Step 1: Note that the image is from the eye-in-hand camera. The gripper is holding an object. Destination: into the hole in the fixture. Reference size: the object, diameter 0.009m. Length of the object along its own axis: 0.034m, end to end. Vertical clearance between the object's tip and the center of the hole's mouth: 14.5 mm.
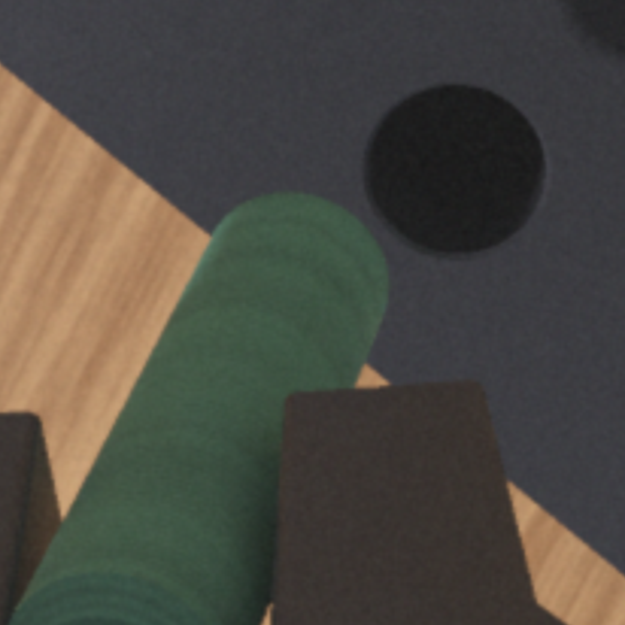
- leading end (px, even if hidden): (301, 266)
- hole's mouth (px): (456, 171)
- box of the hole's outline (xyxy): [367, 87, 545, 255]
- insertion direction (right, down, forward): [0.01, -0.18, 0.98]
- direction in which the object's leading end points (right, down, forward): [0.13, -0.27, 0.95]
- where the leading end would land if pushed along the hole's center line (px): (329, 156)
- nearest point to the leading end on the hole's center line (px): (440, 283)
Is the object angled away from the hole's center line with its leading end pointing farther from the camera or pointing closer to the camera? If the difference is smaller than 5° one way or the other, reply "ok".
closer
